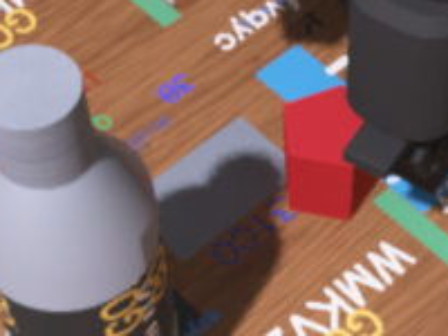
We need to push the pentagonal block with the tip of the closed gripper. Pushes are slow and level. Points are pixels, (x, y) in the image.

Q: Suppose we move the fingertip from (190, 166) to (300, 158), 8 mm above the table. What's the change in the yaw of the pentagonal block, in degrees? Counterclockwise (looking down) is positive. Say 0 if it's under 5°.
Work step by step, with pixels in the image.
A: In the image, it goes mostly right.
The center of mass is at (329, 154). Projected to the push's height, it's at (329, 170).
The push's line passes above the center of mass.
Pushing right, above the center of mass, turns it clockwise.
Answer: -36
